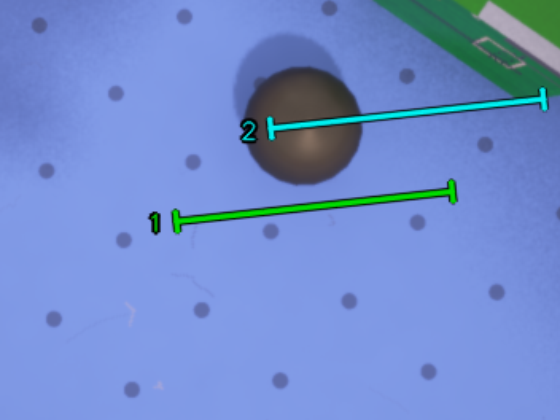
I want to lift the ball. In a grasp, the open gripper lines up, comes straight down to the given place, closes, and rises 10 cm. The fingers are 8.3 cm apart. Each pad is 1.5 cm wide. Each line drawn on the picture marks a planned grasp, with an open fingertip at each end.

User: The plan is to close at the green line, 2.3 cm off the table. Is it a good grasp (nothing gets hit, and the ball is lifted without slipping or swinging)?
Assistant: No.
